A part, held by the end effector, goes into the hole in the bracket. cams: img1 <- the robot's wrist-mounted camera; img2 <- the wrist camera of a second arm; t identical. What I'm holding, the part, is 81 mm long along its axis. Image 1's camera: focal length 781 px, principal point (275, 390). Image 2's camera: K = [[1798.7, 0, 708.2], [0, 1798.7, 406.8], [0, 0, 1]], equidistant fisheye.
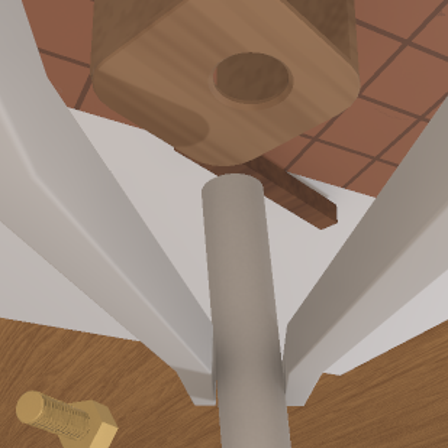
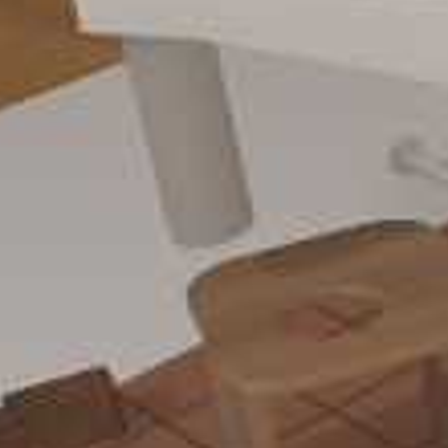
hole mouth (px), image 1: (250, 83)
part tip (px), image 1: (232, 191)
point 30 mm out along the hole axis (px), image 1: (253, 213)
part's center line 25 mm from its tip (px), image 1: (241, 292)
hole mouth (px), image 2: (334, 311)
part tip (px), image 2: (212, 225)
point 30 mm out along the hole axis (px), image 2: (305, 132)
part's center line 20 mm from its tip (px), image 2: (185, 113)
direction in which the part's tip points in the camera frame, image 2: [0.07, 0.80, 0.59]
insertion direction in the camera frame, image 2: [0.05, 0.85, 0.53]
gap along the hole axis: 11.1 mm
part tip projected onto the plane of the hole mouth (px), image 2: (224, 287)
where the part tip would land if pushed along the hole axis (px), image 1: (232, 149)

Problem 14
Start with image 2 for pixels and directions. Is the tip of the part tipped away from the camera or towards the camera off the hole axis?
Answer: away

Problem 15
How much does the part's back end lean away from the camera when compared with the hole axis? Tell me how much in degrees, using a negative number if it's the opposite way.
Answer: -4

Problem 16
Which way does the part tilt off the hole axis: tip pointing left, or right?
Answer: right

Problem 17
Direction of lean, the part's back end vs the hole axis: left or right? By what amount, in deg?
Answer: left, 2 degrees

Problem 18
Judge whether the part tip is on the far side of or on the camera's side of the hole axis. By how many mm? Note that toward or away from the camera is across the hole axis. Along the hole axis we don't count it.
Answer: far side, 15.5 mm

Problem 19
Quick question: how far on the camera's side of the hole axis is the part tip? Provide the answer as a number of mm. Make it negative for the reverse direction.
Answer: -15.5
